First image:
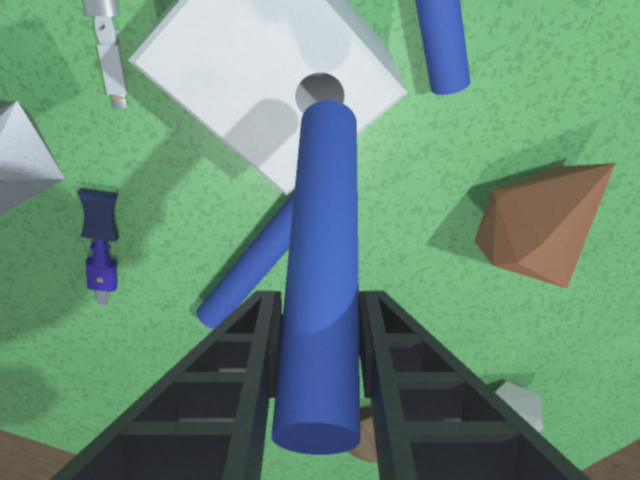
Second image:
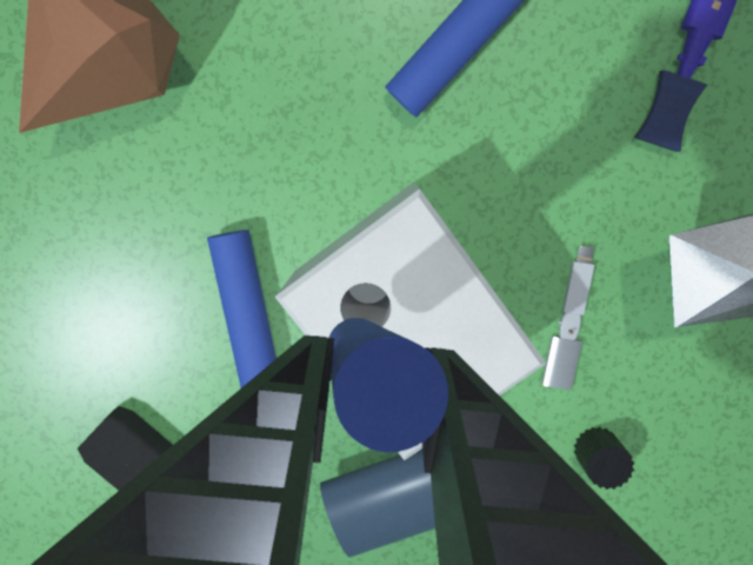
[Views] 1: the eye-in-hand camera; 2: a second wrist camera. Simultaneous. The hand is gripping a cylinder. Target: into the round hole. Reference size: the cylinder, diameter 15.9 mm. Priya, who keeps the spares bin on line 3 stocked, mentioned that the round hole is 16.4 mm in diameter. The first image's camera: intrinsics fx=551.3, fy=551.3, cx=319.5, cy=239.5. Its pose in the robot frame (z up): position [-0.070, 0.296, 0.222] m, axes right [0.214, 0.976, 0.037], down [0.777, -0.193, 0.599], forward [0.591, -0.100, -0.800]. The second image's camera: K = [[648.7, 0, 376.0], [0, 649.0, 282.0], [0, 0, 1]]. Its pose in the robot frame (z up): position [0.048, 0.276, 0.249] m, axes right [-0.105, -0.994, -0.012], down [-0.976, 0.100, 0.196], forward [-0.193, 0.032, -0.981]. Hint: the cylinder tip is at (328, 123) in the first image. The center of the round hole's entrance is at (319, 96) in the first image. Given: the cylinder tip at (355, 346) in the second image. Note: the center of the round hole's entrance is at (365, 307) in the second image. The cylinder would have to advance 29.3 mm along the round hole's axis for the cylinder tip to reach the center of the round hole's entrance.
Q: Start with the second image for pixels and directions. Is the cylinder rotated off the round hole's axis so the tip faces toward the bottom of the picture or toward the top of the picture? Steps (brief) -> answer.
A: Tip at (355, 346)
50 mm back along its center line: (369, 365)
If it were straight, that would be at (345, 419)
The difference has a component of 52.1 px toward the top of the picture
At about 4.77 px/mm, that's 52.1 / 4.77 = 10.9 mm
Its back end leans asin(10.9 / 50) = 13° that way, so its tip points toward the bottom of the picture
Answer: Down
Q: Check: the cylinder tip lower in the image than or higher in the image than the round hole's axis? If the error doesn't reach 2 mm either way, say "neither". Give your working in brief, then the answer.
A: Tip at (355, 346), round hole at (365, 307)
Gap along the axis ≈ 29.3 mm
Pushed straight in, it lands at (359, 319)
Its miss has a component of 11.6 px toward the bottom of the picture
Scale that way ≈ 3.05 px/mm
Offset = 11.6 / 3.05 = 3.8 mm
Answer: Lower
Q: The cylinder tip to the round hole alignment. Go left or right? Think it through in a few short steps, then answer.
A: Tip at (355, 346), round hole at (365, 307)
Gap along the axis ≈ 29.3 mm
Pushed straight in, it lands at (359, 319)
Its miss has a component of 5.8 px left
Scale that way ≈ 3.14 px/mm
Offset = 5.8 / 3.14 = 1.8 mm
Answer: Right
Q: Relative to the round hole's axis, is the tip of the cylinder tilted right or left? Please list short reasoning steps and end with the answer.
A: Tip at (355, 346)
50 mm back along its center line: (369, 365)
If it were straight, that would be at (345, 419)
The difference has a component of 24.4 px right
At about 5.03 px/mm, that's 24.4 / 5.03 = 4.9 mm
Its back end leans asin(4.9 / 50) = 6° that way, so its tip points left
Answer: Left
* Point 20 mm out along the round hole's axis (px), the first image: (322, 122)
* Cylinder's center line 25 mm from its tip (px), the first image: (326, 185)
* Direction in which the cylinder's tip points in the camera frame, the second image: [-0.09, 0.02, 1.00]
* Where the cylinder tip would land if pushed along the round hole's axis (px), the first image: (324, 84)
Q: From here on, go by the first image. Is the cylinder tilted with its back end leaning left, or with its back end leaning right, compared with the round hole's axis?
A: Left
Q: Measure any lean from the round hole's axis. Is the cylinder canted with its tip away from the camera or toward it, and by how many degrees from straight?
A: Tip toward the camera, 13°
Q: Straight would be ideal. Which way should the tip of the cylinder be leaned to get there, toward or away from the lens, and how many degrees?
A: Away from the lens, 13°
